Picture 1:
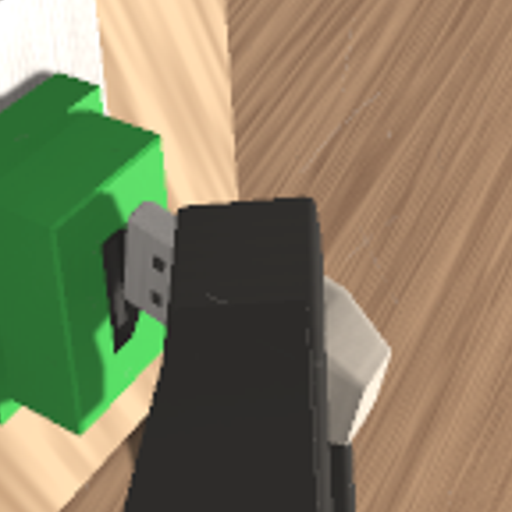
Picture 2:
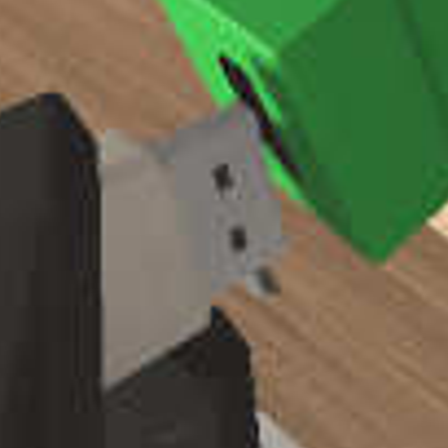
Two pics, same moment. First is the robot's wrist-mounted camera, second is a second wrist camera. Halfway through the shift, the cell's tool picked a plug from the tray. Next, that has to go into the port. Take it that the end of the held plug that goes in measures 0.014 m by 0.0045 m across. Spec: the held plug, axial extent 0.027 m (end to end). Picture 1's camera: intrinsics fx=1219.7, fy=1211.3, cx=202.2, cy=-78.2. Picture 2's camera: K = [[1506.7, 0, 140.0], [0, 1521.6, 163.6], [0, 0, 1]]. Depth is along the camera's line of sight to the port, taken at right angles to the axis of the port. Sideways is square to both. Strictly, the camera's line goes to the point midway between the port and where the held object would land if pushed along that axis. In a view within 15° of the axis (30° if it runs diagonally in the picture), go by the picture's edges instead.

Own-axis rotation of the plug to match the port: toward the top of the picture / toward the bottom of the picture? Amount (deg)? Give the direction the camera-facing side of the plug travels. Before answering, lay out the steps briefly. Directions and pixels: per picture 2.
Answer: Across its tip, its midline runs from (240, 100) to (274, 239)
Matched to the port, that would run from (248, 106) to (266, 232)
So it's rolled about 9° toward the top of the picture
Answer: 9° down

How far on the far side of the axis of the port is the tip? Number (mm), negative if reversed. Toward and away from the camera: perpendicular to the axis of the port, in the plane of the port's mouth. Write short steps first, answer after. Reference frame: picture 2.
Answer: Picture 2: tip at (257, 172), port at (257, 114)
Picture 1: tip at (137, 243), port at (123, 286)
Let g be the gap along the axis, d the offset away from picture 2's camera, and s the offset downward in picture 2
s ≈ 3.4 mm
In picture 2 it looks 3.0 mm out along the axis: 0.98 g + 0.2 d = 3.0
In picture 1 it looks -4.4 mm across the axis (down is positive): -0.99 d + 0.17 s = -4.4
Solving: g = 2.0 mm, d = 5.0 mm
Answer: +5.0

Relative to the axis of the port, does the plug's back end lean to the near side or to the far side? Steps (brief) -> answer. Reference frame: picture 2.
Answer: If it were straight, the plug would be seen about 80° from end-on
It's seen about 68° from end-on
Its back end leans 80 - 68 = 12° to the near side, so its tip points to the far side
Answer: near side

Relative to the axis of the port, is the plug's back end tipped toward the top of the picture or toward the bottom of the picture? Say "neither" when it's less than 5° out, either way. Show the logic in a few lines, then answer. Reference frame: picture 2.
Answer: Tip at (257, 172)
10 mm back along its center line: (156, 231)
If it were straight, that would be at (166, 254)
The difference has a component of 23.5 px toward the top of the picture
At about 12.61 px/mm, that's 23.5 / 12.61 = 1.9 mm
Its back end leans asin(1.9 / 10) = 11° that way, so its tip points toward the bottom of the picture
Answer: up
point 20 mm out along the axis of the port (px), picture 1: (287, 359)
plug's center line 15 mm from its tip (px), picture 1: (259, 325)
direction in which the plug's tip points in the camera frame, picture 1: [-0.81, -0.43, 0.40]
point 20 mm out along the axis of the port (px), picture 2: (64, 285)
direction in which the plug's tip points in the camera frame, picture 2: [0.83, -0.46, 0.32]
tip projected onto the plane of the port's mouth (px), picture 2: (276, 155)
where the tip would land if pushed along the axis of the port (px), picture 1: (121, 237)

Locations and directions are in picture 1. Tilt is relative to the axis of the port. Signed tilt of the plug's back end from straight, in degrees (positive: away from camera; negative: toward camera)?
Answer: +13°

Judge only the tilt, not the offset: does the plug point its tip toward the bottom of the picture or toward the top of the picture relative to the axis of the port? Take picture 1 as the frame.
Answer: up
